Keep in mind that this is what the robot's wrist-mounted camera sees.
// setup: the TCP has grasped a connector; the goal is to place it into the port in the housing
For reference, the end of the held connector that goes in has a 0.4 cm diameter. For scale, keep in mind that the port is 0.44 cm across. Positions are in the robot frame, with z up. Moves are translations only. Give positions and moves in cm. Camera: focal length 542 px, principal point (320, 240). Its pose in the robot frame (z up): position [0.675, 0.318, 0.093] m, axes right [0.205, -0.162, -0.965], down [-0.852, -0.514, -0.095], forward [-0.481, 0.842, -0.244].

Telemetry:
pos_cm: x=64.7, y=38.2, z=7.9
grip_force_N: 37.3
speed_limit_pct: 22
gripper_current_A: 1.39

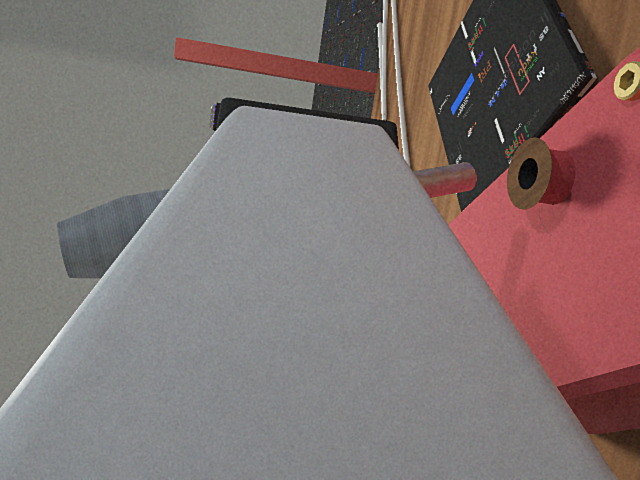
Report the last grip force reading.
37.3 N

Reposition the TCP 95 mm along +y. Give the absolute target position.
x=64.7, y=47.7, z=7.9

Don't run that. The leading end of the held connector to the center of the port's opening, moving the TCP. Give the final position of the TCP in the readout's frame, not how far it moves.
x=64.9, y=38.0, z=7.2
